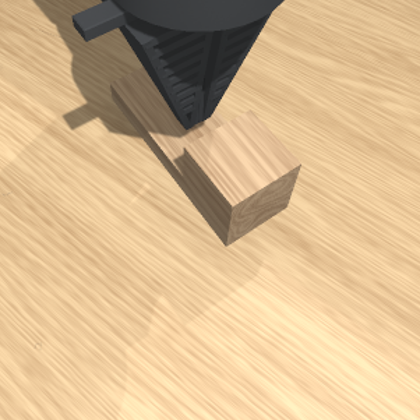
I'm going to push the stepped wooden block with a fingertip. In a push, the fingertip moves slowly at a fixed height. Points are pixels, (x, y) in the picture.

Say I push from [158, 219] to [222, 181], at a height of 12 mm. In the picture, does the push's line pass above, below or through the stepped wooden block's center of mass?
Below it

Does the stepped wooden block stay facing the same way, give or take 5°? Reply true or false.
false
